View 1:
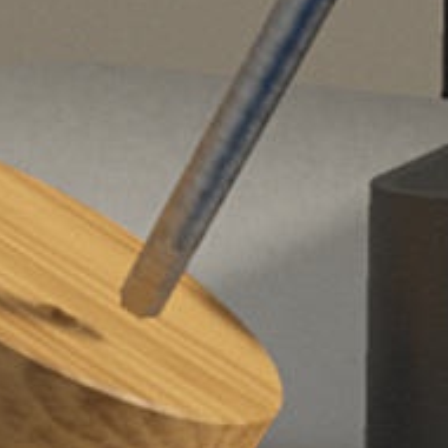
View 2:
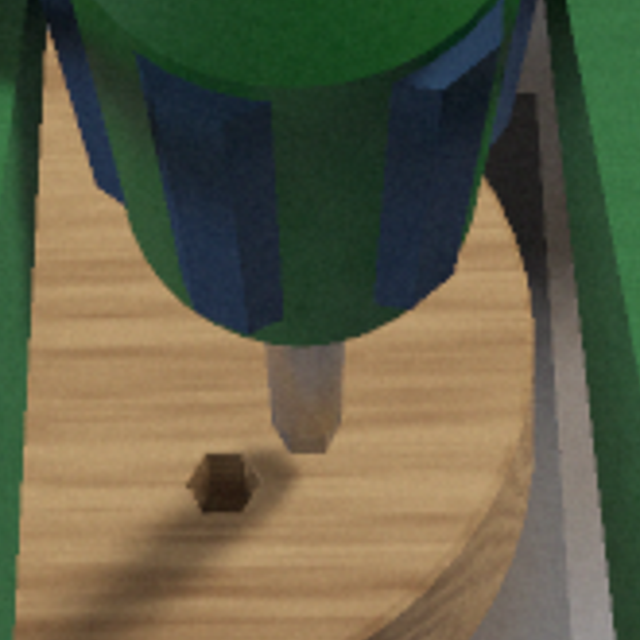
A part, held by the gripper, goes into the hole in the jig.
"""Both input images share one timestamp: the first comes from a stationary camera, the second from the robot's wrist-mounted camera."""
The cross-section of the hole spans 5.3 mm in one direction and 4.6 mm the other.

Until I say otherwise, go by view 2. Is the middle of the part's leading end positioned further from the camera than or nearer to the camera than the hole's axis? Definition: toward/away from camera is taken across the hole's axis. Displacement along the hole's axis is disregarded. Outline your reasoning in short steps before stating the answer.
View 2: tip at (307, 423), hole at (223, 481)
View 1: tip at (138, 305), hole at (60, 314)
Let g be the gap along the axis, d the offset away from view 2's camera, and s the offset to the right in view 2
s ≈ 6.4 mm
In view 2 it looks 3.0 mm out along the axis: 0.47 g + 0.88 d - 0.03 s = 3.0
In view 1 it looks 4.8 mm out along the axis: 0.96 g + 0.3 d - 0.02 s = 4.8
Solving: g = 4.8 mm, d = 1.1 mm
Answer: Further
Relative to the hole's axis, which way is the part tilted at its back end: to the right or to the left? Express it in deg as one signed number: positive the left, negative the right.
0
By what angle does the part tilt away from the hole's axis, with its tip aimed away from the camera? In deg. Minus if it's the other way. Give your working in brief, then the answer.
If it were straight, the part would be seen about 29° from end-on
It's seen about 8° from end-on
Its back end leans 29 - 8 = 21° nearer to the camera, so its tip points further from the camera
Answer: +21
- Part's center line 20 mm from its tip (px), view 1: (217, 162)
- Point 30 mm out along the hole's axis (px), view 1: (202, 63)
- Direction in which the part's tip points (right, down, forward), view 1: [-0.36, 0.69, 0.63]
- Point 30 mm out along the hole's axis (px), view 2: (191, 258)
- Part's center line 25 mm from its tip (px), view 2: (305, 364)
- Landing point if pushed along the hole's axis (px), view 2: (310, 456)
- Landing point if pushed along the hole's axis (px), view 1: (115, 344)
